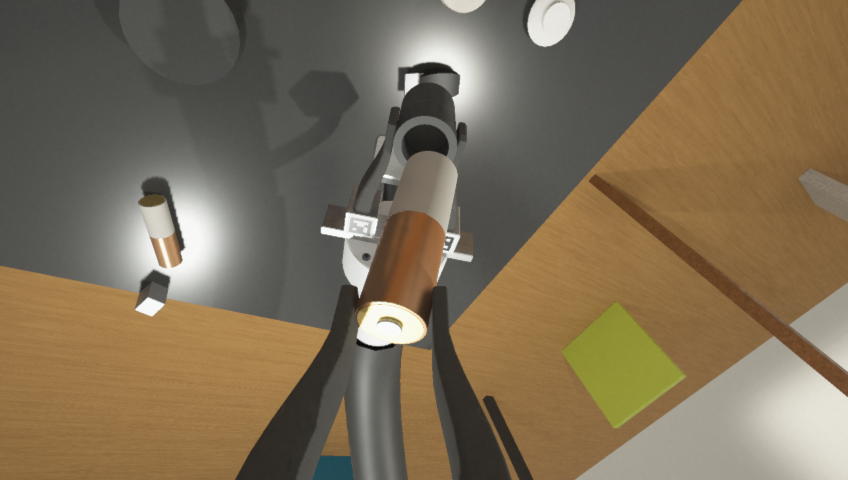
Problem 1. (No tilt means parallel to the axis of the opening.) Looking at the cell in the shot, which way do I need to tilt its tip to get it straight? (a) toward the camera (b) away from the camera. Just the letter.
b

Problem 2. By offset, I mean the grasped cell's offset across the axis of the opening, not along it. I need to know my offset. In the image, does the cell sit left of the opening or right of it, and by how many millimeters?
Right of it, 3.2 mm

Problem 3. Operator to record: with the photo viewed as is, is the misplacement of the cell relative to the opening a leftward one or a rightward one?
Rightward

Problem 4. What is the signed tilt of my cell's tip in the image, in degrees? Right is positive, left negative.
7.5°

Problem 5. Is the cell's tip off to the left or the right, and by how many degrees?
The right, 7.5°

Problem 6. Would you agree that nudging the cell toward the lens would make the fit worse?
Yes
